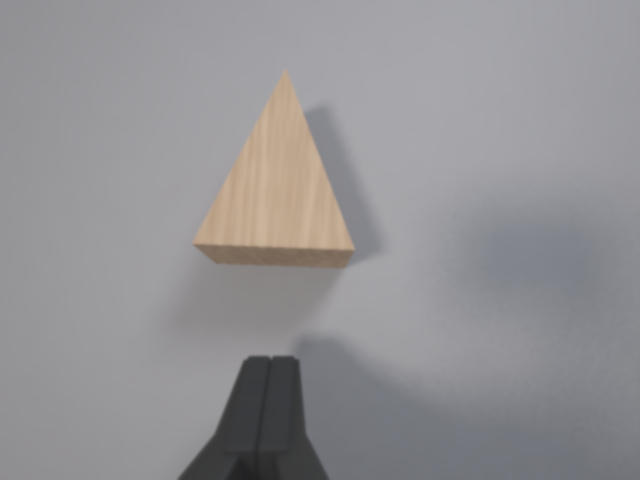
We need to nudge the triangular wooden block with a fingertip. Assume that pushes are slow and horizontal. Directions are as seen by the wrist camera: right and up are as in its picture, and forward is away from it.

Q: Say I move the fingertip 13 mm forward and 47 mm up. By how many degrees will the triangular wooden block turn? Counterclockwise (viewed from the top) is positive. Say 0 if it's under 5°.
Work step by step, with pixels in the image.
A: The push goes from (272, 391) to (277, 227).
In the image, it goes mostly up.
The center of mass is at (281, 198). Projected to the push's height, it's at (280, 193).
The push's line passes through the center of mass.
Pushing up, through the center of mass, slides it with almost no turn.
Answer: 0

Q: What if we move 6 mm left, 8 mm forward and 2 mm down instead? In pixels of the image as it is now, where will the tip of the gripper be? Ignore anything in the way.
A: (257, 387)
